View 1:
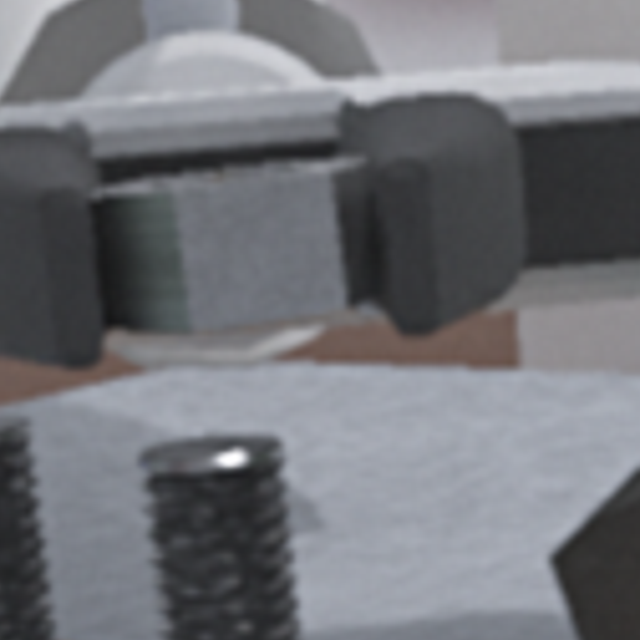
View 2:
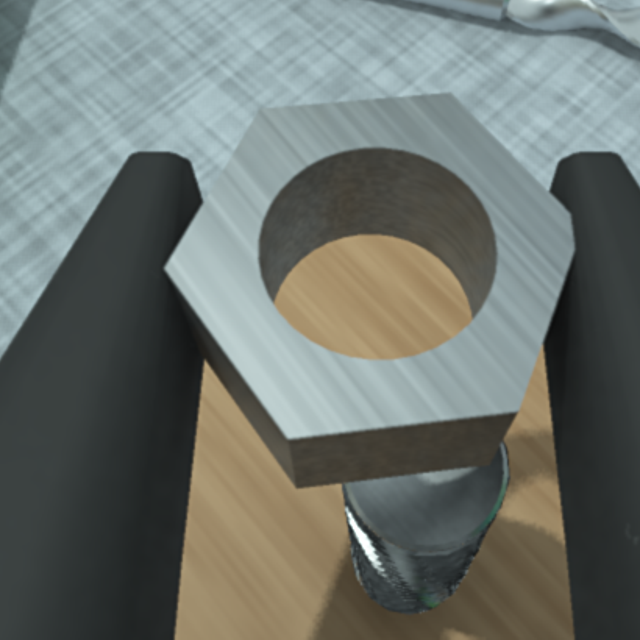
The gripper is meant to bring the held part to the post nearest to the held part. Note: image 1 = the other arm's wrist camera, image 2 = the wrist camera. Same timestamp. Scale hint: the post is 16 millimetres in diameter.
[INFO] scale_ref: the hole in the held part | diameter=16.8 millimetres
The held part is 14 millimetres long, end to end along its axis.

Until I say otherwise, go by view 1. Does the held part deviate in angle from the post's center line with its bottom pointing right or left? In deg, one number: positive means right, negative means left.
+2
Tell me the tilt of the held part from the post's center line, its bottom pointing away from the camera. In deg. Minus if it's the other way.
0
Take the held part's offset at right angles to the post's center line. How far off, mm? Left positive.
-5.1 mm
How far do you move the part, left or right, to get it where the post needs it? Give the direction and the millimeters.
5.1 mm left
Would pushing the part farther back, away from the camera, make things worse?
No
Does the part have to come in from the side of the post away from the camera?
No
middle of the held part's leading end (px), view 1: (247, 312)
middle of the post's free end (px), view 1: (210, 446)
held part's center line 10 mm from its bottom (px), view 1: (234, 213)
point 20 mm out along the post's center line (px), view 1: (191, 256)
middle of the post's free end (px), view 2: (425, 463)
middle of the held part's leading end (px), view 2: (372, 323)
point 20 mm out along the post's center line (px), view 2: (438, 392)
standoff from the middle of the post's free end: 14.5 mm
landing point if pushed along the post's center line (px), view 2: (372, 382)
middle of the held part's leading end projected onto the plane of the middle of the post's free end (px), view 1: (261, 454)
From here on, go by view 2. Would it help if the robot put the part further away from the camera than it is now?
No
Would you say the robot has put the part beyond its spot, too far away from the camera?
Yes
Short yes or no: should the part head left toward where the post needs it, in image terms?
No
